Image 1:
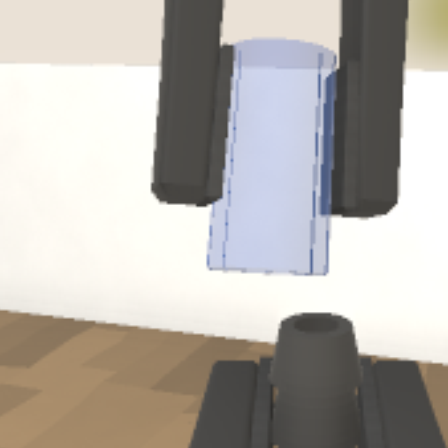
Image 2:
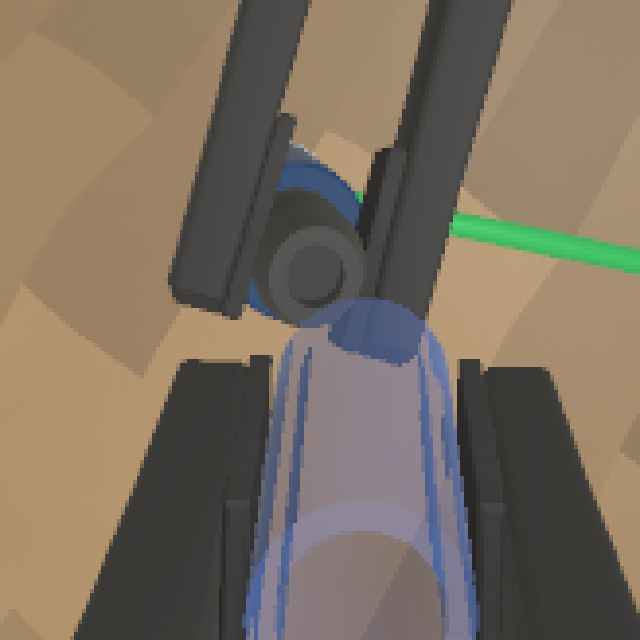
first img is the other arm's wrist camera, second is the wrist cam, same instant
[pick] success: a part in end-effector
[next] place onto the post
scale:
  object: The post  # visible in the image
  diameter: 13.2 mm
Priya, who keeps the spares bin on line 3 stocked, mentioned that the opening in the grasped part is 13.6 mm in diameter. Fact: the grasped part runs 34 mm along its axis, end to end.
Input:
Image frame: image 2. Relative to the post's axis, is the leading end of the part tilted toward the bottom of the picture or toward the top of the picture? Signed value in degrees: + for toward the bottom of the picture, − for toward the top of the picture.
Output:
-16

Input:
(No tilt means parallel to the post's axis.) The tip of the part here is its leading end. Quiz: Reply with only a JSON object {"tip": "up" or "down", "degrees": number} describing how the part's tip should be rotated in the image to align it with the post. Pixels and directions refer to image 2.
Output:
{"tip": "down", "degrees": 16}

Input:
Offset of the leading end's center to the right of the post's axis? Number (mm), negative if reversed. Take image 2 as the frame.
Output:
5

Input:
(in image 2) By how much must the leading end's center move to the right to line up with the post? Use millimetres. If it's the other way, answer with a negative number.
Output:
-5

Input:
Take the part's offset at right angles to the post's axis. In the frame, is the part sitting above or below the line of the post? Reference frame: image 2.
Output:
Below

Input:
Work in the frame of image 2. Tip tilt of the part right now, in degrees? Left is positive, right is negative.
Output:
-7°
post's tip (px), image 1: (316, 324)
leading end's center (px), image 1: (267, 272)
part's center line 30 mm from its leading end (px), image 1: (279, 77)
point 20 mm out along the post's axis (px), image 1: (316, 179)
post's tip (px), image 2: (315, 276)
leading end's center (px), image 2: (363, 383)
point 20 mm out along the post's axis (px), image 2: (335, 310)
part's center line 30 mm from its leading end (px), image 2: (361, 583)
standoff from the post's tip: 5 mm
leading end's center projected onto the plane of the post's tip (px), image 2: (357, 372)
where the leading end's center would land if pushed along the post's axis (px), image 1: (266, 305)

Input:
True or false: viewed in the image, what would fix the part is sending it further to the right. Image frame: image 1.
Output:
True

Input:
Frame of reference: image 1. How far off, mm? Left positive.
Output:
7 mm
